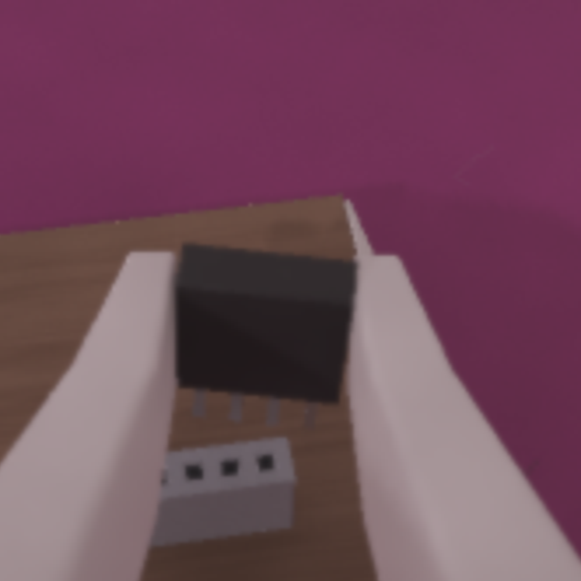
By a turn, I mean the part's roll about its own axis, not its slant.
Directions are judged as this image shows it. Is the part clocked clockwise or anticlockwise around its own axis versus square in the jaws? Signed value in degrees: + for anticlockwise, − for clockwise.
-5
